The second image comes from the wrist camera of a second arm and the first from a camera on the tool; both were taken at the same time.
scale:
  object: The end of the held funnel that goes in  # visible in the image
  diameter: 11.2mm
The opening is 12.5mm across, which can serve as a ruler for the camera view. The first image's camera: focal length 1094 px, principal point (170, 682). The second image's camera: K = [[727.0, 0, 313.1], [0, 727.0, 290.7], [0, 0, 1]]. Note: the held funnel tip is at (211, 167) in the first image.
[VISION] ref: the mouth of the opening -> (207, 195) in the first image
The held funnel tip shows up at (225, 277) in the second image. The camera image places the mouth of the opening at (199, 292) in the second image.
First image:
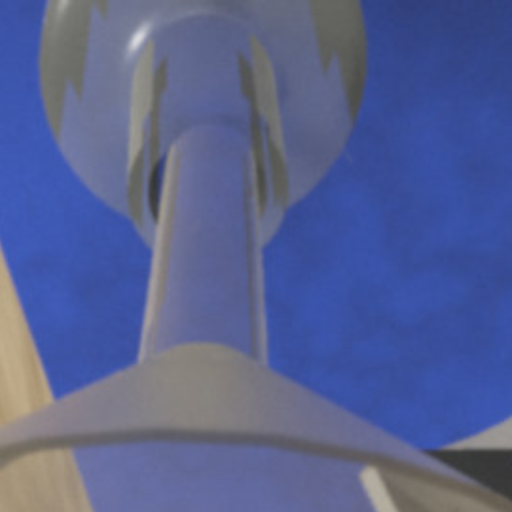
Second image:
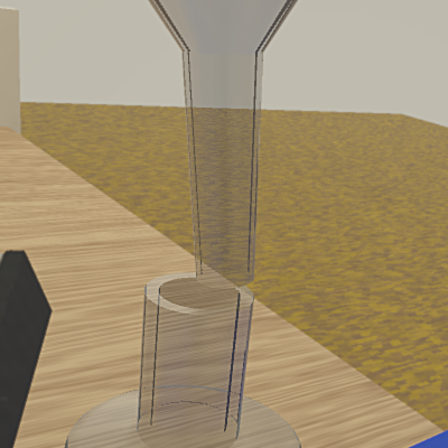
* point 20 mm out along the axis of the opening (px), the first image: (212, 302)
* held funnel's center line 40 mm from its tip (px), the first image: (199, 453)
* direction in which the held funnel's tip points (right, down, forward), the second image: [-0.04, 0.93, 0.38]
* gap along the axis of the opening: 2 mm
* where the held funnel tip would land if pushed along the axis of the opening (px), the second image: (223, 291)
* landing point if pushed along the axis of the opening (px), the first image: (210, 157)
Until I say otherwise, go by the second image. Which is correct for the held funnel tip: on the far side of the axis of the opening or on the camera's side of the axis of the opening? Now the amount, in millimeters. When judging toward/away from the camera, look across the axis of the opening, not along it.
far side, 1 mm
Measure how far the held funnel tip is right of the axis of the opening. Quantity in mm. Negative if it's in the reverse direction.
4
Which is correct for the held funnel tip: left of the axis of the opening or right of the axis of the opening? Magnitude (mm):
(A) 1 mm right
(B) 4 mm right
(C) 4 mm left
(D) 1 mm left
B
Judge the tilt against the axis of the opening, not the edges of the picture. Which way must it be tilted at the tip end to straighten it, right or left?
left
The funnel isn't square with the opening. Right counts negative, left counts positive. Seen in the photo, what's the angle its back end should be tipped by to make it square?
-6°
